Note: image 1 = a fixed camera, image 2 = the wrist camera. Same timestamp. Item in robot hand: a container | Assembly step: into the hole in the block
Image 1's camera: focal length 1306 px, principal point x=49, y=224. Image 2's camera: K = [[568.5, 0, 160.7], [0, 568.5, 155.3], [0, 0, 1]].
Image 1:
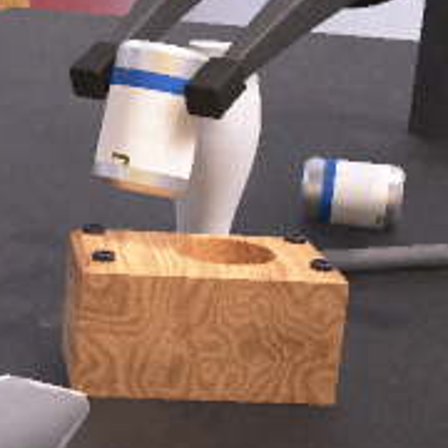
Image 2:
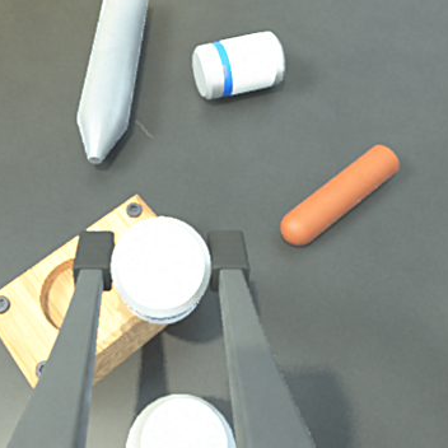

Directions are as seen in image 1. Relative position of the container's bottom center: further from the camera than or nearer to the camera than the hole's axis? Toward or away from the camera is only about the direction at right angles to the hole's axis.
Further

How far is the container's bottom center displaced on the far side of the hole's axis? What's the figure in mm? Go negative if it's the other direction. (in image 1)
13

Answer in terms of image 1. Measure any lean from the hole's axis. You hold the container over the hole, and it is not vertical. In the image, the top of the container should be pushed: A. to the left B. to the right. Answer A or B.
A

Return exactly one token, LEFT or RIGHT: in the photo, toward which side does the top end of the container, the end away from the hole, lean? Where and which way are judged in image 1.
RIGHT

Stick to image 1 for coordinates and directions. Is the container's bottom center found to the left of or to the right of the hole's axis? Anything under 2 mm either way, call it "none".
Left

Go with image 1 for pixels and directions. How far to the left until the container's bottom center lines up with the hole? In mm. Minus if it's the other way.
-23

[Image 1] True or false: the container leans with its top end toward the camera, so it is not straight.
False

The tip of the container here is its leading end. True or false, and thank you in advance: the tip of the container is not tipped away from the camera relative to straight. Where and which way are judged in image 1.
True

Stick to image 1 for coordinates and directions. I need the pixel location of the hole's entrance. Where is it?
x=223, y=250

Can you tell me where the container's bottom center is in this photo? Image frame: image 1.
x=137, y=190

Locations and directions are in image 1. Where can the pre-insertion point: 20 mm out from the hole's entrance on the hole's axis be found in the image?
x=231, y=173

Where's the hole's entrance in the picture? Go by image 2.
x=79, y=294

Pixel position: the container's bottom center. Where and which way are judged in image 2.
x=161, y=282

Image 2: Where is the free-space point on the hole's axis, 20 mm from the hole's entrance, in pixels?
x=71, y=271

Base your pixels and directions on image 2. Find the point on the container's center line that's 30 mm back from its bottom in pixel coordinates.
x=161, y=269

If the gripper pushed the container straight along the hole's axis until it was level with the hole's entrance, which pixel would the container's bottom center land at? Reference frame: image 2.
x=161, y=294

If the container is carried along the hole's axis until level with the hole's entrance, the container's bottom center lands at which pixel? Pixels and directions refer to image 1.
x=134, y=230
